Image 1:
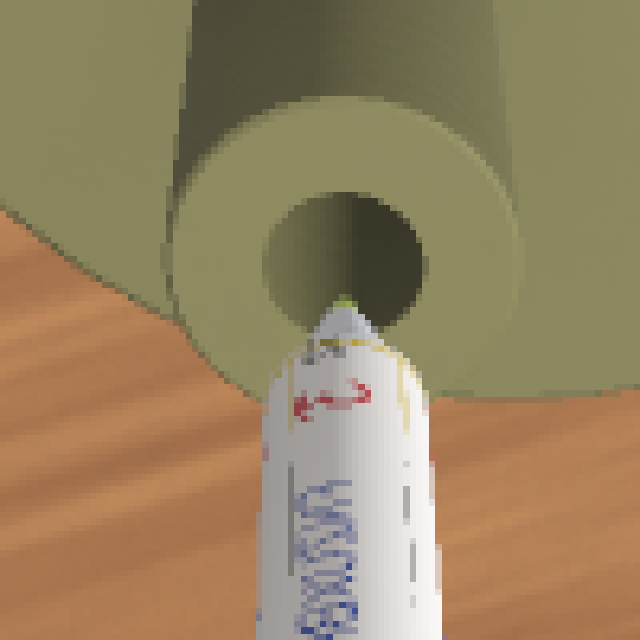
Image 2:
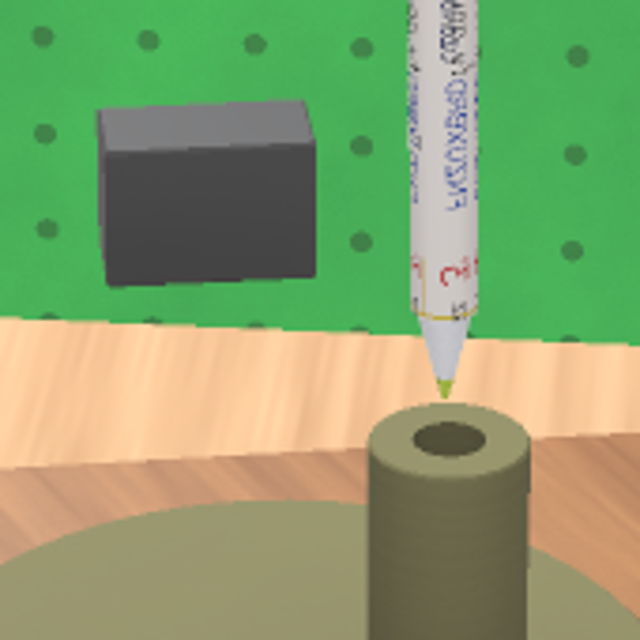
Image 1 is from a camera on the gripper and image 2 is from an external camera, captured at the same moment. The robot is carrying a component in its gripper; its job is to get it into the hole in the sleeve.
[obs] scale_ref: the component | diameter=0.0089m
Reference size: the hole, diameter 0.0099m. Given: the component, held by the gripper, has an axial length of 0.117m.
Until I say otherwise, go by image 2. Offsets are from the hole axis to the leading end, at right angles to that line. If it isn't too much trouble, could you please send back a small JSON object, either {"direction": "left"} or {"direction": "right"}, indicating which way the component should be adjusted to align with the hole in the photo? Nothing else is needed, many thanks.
{"direction": "right"}
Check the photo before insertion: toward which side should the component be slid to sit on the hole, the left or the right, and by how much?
The right, 0.7 mm
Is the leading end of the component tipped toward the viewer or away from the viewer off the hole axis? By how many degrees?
0.4° toward
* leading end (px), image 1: (343, 303)
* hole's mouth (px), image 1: (343, 267)
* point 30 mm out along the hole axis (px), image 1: (343, 517)
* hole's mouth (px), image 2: (449, 439)
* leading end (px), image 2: (445, 397)
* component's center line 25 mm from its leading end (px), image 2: (444, 228)
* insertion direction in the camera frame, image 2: [0.02, 0.88, 0.48]
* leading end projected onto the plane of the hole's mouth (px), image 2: (444, 439)
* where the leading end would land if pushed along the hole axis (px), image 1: (343, 256)
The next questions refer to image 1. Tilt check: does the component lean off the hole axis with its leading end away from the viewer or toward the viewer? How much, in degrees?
1.0° away
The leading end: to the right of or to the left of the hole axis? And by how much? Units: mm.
0.0 mm
